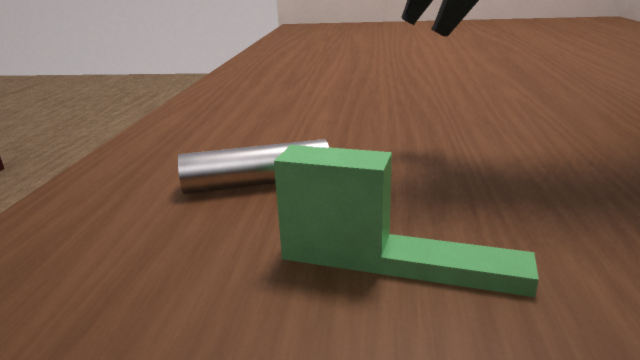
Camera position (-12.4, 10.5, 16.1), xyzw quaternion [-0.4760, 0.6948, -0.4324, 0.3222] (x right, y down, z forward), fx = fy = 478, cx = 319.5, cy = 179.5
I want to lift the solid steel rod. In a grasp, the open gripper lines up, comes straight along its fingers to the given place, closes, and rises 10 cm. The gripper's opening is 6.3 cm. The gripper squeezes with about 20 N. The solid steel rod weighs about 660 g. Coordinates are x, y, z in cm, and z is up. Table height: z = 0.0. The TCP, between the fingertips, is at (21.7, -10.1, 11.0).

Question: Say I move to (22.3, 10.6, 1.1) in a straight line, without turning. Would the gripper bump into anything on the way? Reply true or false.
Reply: false
